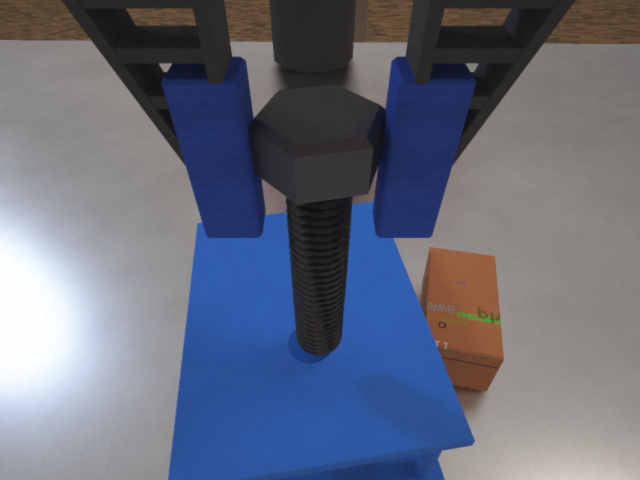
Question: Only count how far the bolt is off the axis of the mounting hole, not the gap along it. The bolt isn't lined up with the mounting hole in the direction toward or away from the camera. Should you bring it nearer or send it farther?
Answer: Farther

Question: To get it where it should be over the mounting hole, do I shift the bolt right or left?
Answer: left

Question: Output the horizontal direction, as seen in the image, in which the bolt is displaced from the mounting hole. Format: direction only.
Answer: right

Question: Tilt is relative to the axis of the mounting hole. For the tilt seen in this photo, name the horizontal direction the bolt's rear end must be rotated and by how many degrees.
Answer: Left, 2°

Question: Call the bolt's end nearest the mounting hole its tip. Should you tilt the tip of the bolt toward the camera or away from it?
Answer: toward
